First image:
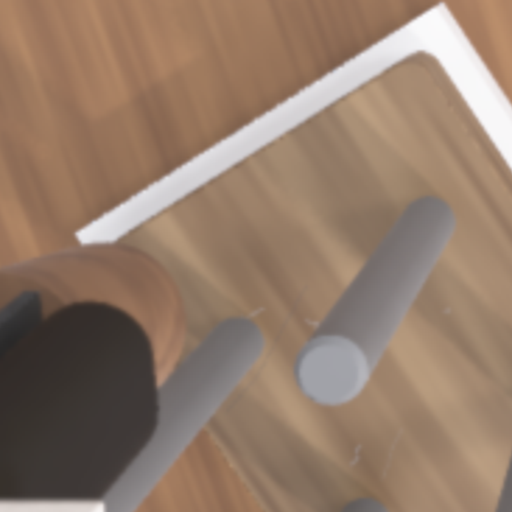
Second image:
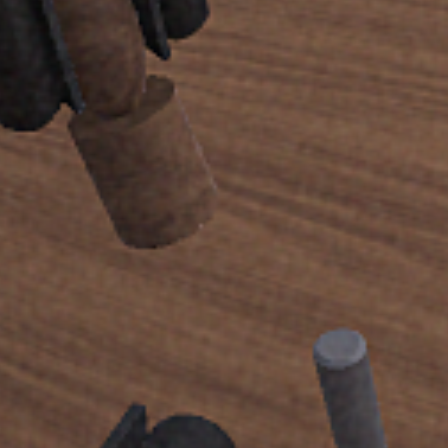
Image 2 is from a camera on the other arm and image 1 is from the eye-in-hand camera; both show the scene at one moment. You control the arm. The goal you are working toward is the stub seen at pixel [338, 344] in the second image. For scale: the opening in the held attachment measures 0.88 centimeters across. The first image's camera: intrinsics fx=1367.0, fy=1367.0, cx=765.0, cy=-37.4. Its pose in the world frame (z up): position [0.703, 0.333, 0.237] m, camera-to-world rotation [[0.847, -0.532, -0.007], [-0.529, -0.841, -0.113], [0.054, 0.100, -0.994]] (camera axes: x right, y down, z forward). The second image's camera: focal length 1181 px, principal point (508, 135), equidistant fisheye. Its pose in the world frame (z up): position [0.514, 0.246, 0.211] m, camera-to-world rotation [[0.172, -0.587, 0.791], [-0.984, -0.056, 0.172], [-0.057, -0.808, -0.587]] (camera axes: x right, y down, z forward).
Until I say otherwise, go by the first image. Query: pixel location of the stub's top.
(329, 373)
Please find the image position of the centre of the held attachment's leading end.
(103, 325)
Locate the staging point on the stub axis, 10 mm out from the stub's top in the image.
(305, 409)
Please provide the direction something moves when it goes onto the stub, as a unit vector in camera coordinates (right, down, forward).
[-0.05, -0.10, 0.99]
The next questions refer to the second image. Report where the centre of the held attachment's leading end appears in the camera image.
(168, 215)
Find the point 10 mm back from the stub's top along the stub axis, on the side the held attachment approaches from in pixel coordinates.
(328, 298)
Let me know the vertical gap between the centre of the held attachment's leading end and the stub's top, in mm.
26.8 mm
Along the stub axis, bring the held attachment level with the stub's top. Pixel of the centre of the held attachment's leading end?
(208, 344)
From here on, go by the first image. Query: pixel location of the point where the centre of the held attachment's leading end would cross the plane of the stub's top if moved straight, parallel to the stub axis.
(202, 241)
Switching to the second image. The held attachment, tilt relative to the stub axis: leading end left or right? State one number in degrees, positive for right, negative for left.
7
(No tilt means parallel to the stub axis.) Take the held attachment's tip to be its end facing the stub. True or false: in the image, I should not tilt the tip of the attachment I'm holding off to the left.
False
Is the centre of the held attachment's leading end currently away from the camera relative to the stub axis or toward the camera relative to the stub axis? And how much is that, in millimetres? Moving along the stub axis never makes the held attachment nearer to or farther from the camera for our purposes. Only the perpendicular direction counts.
Away, 7.4 mm
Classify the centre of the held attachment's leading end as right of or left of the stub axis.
Left
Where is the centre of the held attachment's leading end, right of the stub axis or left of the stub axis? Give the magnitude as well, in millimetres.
Left, 19.9 mm
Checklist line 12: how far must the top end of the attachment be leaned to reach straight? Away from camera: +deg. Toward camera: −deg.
-7°
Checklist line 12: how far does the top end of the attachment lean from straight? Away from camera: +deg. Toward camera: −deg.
7°
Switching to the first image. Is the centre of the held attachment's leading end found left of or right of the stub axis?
Left
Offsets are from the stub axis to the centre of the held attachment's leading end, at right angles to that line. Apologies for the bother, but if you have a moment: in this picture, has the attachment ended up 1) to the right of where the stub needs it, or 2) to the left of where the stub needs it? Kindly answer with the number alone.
2
